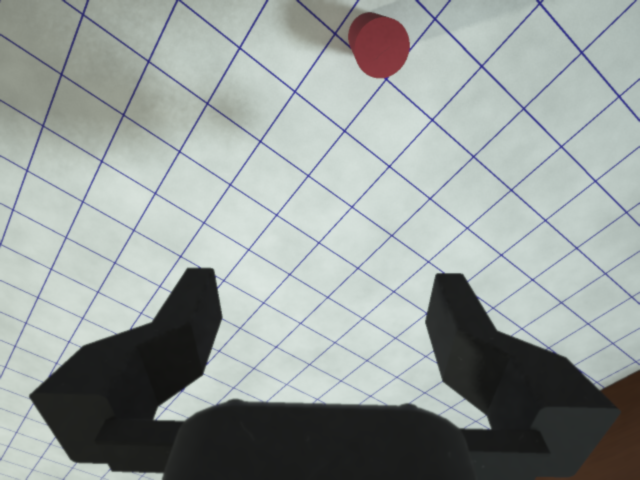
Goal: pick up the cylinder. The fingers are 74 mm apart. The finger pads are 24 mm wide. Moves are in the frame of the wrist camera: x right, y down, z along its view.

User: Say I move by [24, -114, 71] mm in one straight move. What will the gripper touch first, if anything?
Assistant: Nothing
